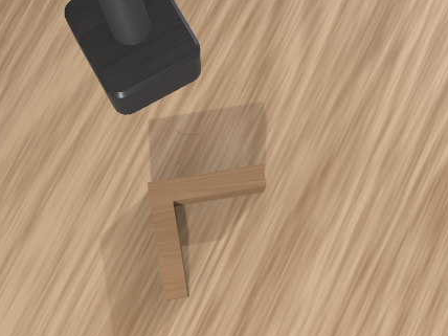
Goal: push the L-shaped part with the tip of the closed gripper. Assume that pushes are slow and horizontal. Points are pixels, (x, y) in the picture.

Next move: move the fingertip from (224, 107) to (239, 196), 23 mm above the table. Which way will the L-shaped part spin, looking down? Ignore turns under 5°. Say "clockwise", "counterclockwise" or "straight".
clockwise
